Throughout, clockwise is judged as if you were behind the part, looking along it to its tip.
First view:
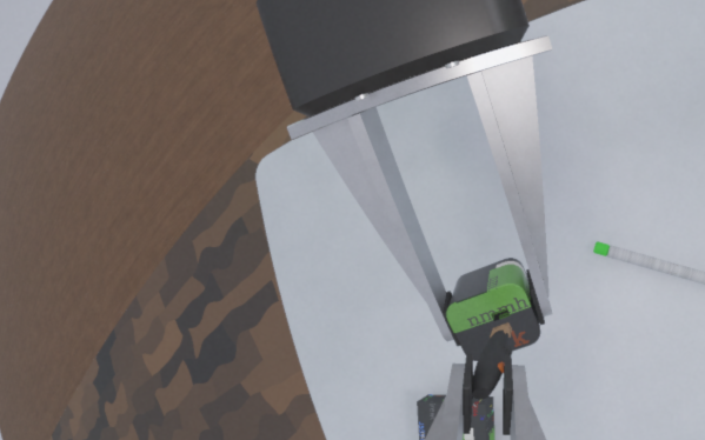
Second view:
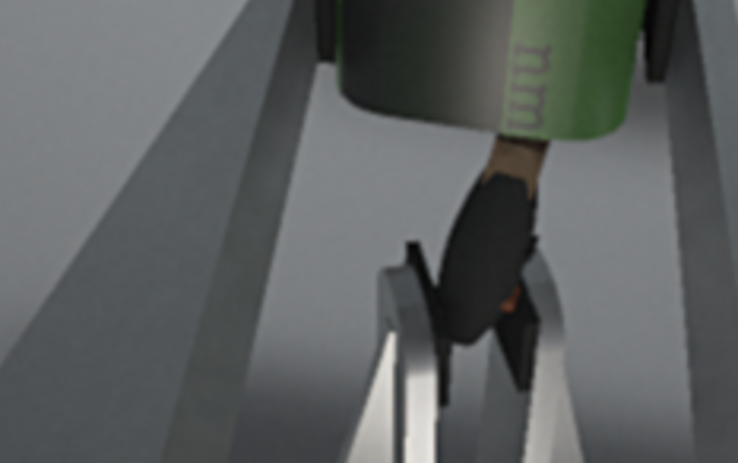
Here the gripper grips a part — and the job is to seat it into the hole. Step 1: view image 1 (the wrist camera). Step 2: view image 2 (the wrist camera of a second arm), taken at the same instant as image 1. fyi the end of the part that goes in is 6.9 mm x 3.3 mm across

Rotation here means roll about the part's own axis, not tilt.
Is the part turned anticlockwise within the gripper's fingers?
Yes

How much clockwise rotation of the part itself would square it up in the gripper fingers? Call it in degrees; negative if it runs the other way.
29.9
